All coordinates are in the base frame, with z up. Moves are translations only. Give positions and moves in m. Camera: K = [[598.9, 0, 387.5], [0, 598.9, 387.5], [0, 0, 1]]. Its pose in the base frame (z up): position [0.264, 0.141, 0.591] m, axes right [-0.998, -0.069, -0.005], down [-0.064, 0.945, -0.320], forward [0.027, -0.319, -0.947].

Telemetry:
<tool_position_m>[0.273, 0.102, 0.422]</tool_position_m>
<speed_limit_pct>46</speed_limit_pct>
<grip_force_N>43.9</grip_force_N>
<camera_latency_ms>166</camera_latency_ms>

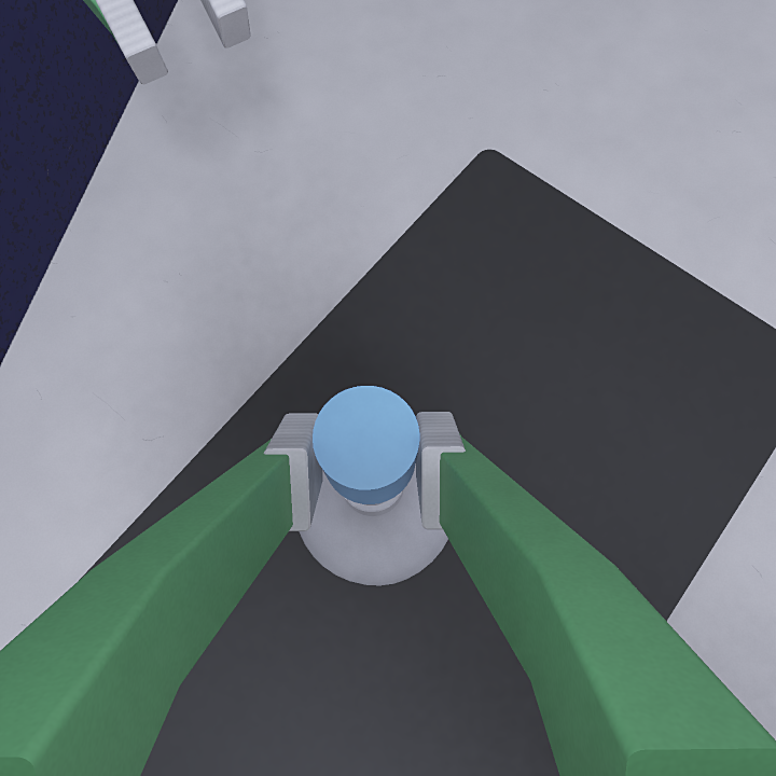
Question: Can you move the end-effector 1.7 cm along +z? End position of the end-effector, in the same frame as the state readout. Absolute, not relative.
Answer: [0.273, 0.102, 0.439]
